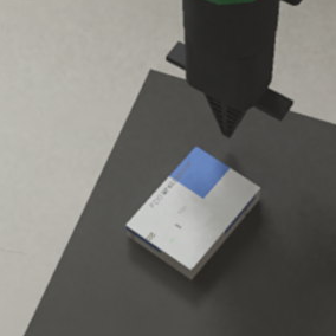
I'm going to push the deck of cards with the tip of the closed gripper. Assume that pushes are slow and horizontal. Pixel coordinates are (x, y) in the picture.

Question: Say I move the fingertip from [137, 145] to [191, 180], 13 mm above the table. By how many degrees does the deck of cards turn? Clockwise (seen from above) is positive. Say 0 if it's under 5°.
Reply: 13
